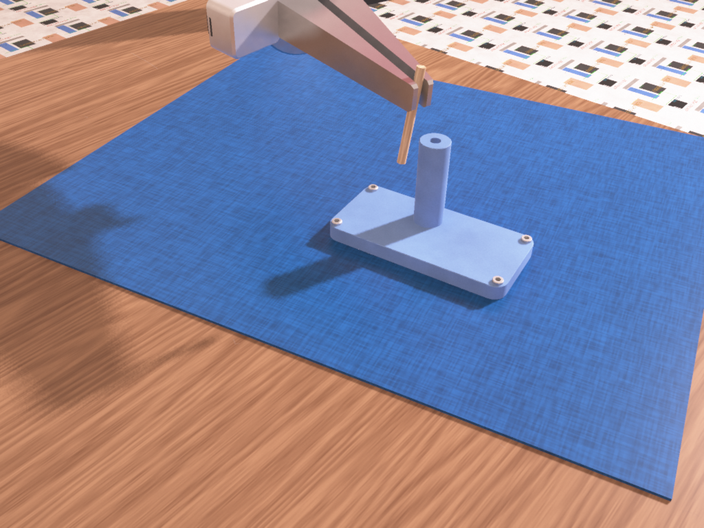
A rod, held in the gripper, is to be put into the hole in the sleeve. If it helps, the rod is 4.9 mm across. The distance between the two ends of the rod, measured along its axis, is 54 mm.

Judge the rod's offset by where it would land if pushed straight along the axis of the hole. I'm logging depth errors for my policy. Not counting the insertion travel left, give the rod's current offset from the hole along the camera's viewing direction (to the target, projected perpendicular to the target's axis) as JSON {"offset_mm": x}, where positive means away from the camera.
{"offset_mm": -36.4}
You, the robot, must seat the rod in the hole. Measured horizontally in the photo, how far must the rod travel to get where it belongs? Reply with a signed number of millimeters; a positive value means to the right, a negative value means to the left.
+18.6 mm
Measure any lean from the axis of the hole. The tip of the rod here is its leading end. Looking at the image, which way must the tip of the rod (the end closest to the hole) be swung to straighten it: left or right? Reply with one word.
right
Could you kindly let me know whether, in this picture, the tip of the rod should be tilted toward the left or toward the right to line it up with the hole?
The tip should be tilted toward the right.
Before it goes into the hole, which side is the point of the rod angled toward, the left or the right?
It's angled toward the left.
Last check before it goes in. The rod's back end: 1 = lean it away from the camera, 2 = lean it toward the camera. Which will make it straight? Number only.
2
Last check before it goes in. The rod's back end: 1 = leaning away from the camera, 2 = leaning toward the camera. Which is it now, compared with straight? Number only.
1
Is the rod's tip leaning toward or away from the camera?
It's leaning toward the camera.
